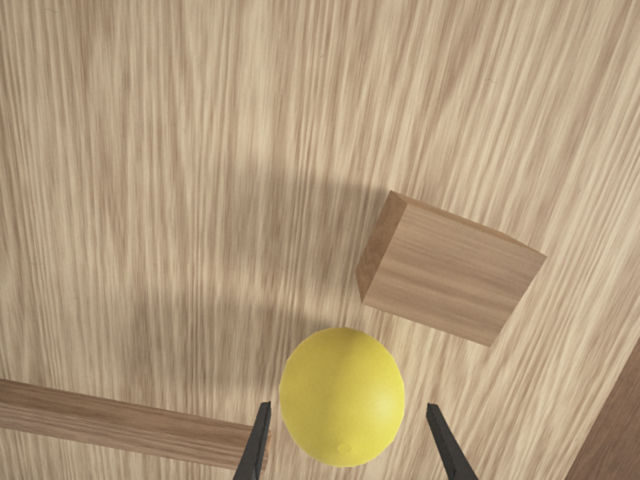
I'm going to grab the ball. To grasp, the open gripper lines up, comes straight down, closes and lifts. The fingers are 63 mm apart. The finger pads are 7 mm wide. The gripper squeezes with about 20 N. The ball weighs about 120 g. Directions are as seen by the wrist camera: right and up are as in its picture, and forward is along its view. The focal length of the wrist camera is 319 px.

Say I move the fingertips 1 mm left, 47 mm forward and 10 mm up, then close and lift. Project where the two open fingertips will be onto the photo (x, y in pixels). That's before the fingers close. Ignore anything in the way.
[282, 344] and [396, 345]

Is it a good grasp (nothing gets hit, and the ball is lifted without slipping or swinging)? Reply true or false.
false
